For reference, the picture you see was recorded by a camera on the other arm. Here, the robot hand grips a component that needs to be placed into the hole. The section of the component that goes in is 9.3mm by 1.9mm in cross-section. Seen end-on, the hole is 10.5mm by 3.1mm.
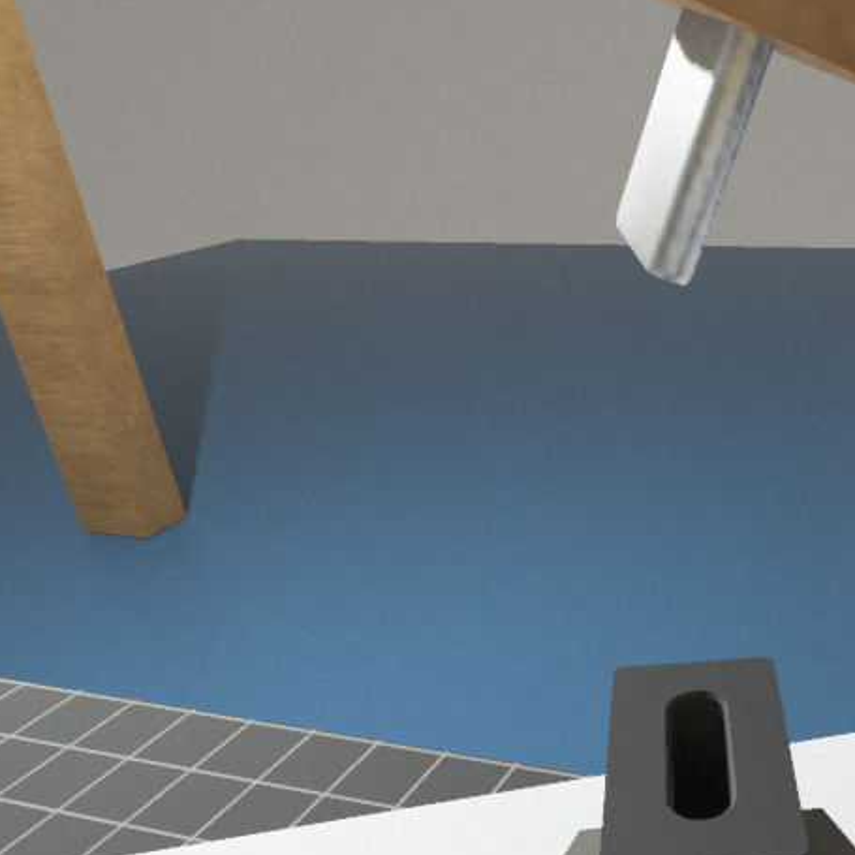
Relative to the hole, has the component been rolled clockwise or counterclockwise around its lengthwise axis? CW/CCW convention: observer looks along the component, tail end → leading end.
counterclockwise

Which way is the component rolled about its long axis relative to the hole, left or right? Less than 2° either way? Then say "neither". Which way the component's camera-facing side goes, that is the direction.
right

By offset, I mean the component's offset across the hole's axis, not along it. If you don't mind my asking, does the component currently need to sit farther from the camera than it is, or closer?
closer

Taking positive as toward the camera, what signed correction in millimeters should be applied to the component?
+1.5 mm

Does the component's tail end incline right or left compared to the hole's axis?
right

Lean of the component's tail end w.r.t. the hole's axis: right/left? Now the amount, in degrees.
right, 22°
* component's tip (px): (649, 252)
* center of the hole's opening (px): (699, 749)
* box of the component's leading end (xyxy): [613, 221, 691, 288]
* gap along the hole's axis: 26.1 mm
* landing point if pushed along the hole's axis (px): (680, 733)
